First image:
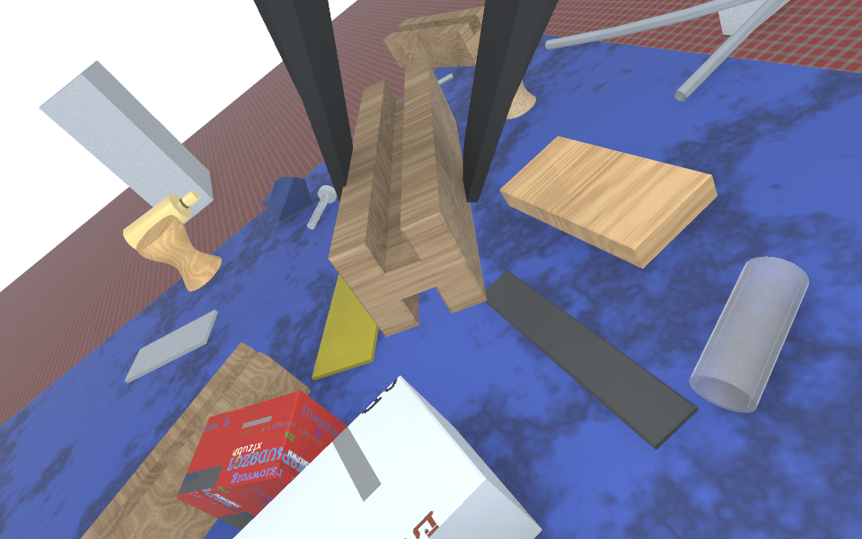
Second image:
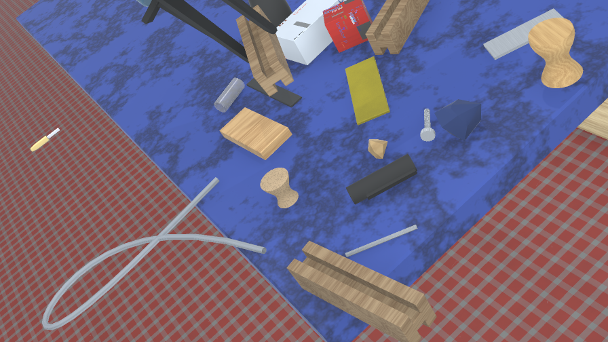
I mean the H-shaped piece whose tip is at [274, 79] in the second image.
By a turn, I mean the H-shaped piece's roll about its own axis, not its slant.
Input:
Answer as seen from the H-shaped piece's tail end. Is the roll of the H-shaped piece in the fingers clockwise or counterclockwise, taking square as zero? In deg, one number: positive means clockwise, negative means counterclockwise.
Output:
-25.9
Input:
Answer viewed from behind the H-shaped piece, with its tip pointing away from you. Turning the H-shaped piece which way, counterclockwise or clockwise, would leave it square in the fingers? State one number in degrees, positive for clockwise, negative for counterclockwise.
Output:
25.9
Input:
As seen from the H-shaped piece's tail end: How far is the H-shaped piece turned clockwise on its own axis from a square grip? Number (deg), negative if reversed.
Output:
-25.9
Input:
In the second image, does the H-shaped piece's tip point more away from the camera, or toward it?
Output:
Toward
